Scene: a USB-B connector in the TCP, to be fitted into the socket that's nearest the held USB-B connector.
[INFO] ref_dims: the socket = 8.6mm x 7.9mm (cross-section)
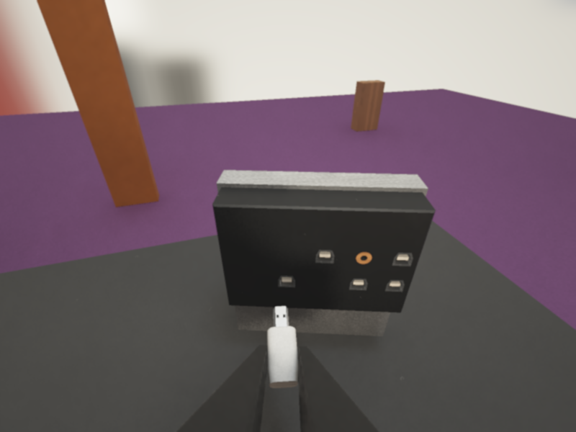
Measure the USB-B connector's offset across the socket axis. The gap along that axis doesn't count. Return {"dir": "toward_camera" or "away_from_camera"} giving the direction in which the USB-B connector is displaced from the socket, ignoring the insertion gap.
{"dir": "toward_camera"}
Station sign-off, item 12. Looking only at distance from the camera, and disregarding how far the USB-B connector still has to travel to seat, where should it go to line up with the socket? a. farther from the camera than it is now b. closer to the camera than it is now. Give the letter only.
a
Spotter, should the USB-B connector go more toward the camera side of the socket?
No
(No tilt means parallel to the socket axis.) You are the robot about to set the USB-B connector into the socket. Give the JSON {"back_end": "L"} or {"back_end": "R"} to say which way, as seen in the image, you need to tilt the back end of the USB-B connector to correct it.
{"back_end": "L"}
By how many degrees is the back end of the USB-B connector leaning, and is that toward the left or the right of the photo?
7°, toward the right.
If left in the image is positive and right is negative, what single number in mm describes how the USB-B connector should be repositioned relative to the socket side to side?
-2.4 mm
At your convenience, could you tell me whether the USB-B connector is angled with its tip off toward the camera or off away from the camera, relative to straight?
Toward
